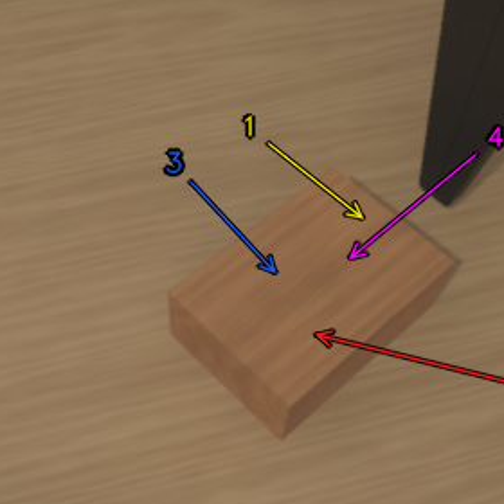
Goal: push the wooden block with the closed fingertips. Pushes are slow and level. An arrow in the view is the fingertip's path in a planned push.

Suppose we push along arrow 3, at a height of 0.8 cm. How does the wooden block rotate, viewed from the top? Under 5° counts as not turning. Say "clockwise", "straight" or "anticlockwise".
straight
